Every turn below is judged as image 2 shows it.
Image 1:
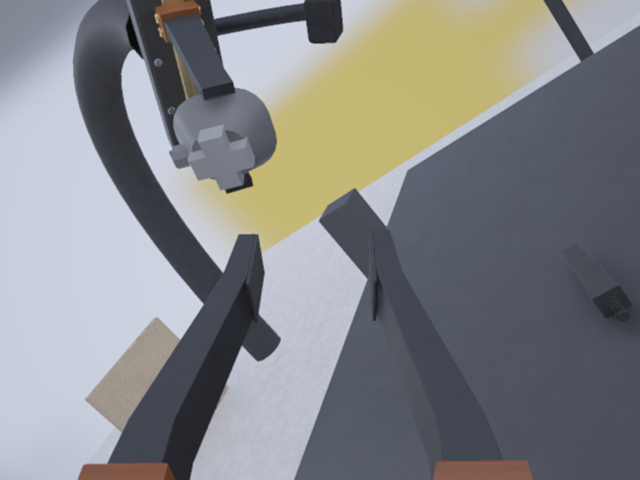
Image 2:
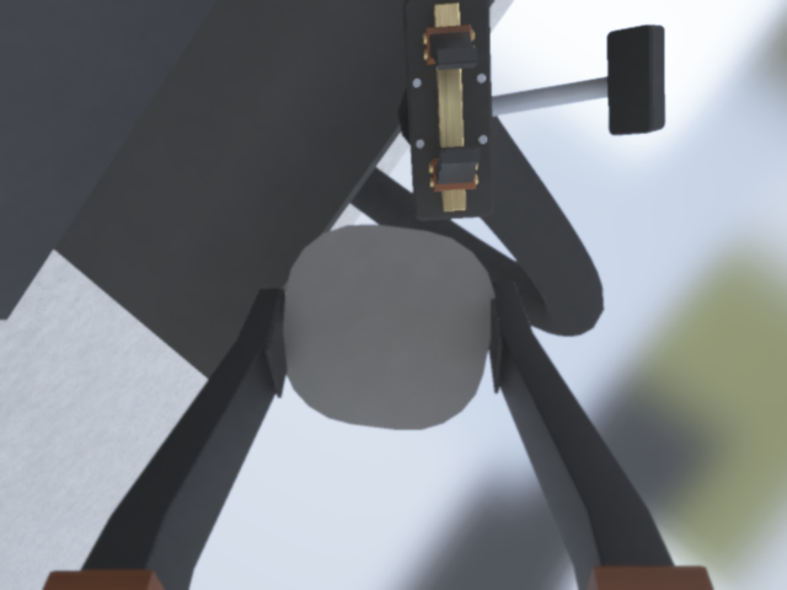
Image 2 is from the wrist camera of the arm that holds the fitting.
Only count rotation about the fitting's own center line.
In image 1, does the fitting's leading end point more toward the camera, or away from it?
Toward
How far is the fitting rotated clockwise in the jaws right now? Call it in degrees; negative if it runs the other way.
9.5
